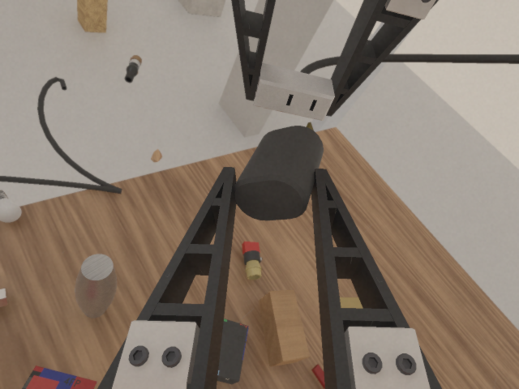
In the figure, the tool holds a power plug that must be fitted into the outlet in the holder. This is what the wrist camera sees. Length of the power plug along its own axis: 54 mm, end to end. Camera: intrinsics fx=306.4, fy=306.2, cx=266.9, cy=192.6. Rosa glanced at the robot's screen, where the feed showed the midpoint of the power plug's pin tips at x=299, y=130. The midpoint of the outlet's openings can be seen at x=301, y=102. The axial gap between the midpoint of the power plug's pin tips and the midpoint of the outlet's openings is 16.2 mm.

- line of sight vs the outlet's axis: 35.1°
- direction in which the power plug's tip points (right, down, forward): [0.29, -0.64, 0.71]
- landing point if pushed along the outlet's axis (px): x=298, y=110
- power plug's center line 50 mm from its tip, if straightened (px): x=304, y=212
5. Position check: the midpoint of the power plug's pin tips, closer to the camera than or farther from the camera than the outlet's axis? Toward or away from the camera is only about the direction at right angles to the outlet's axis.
farther
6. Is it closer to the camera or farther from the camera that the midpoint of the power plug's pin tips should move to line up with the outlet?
closer
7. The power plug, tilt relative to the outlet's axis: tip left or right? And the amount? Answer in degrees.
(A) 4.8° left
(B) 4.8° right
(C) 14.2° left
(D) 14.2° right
D
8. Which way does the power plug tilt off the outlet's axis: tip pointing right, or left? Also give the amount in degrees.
right, 14.2°
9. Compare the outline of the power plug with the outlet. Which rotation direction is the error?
Counterclockwise
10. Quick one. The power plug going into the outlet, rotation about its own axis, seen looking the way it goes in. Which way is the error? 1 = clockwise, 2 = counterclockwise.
2
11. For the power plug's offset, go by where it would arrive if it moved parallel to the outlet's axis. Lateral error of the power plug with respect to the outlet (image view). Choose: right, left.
Left
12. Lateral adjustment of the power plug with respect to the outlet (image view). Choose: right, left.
Right
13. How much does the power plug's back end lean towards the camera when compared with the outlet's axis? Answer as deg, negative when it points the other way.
10.9
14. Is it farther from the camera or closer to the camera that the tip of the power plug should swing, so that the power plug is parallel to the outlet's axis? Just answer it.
closer
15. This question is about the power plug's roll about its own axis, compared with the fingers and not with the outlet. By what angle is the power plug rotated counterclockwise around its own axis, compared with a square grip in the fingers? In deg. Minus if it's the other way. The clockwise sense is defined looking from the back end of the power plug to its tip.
22.9
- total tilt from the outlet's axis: 17.9°
